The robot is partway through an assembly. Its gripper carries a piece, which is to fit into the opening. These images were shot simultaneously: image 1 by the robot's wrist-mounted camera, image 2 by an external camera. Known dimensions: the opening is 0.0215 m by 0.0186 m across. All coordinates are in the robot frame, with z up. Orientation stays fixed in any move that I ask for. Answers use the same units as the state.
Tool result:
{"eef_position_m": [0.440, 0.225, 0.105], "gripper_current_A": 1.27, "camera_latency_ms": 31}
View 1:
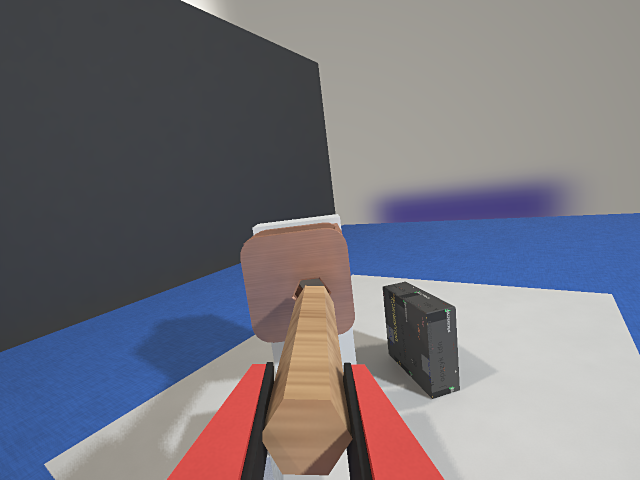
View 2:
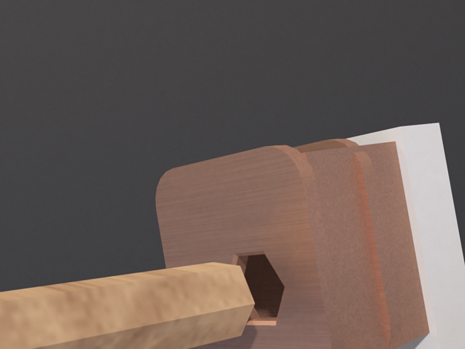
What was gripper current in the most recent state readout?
1.27 A
